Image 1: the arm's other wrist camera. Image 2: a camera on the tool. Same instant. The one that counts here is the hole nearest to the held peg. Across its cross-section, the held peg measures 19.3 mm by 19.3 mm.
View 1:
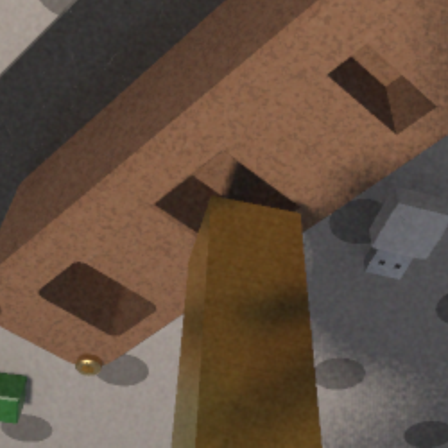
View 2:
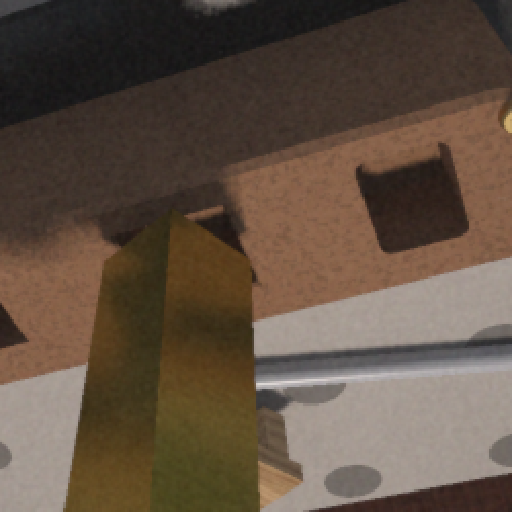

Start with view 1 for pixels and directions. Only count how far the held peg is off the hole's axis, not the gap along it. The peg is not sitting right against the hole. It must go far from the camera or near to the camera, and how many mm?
Near to the camera, by 3.8 mm.
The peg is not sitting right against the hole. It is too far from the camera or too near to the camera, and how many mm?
Too far from the camera, by 3.8 mm.
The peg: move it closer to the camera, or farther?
Closer
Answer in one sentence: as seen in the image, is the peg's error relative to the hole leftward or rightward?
Its error is rightward.
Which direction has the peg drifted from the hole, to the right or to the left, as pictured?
It has drifted to the right.
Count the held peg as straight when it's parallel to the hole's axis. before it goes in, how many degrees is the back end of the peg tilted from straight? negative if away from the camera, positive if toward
+2°
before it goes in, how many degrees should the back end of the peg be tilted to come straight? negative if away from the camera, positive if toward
-2°
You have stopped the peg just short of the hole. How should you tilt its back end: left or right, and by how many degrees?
Left, 2°
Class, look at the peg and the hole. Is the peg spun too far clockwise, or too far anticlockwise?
anticlockwise
